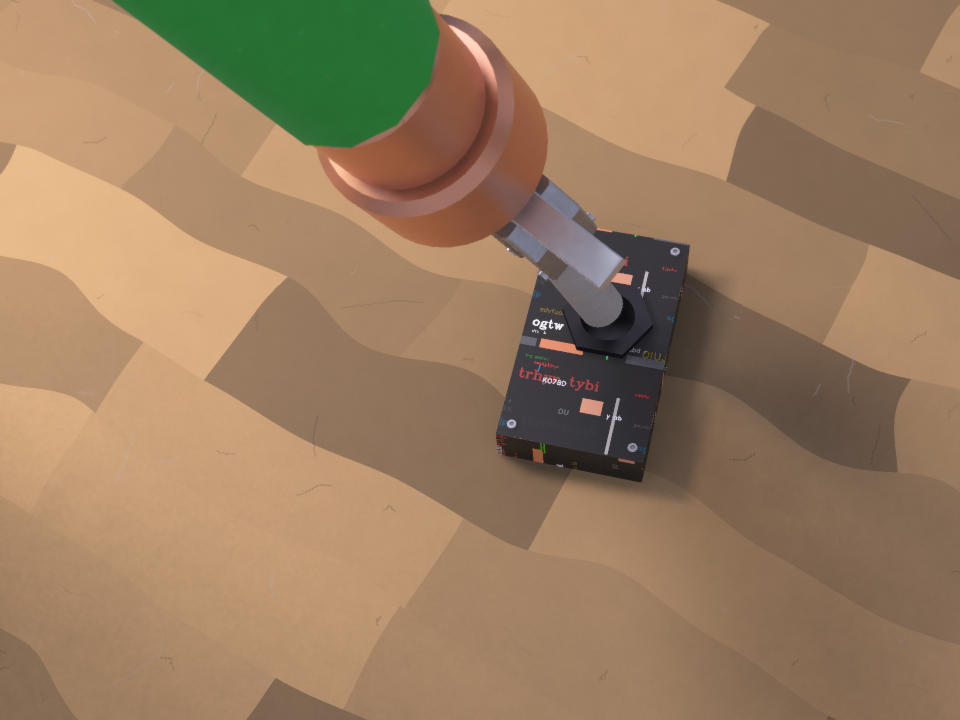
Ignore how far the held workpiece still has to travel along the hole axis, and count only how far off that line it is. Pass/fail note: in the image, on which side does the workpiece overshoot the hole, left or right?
Left

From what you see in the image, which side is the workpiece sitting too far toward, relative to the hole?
The left

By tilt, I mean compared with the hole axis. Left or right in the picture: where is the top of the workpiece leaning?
Left

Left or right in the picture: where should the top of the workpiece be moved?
Right

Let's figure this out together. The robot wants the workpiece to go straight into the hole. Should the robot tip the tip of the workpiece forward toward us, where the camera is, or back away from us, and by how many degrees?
Forward toward us, 1.9 degrees.

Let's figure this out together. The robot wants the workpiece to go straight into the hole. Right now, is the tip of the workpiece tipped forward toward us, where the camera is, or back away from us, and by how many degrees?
Back away from us, 1.9 degrees.

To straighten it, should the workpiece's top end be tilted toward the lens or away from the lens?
Away from the lens, 1.9 degrees.

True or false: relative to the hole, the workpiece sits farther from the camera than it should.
False

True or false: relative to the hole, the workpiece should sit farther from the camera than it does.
True

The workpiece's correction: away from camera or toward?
Away from the camera.
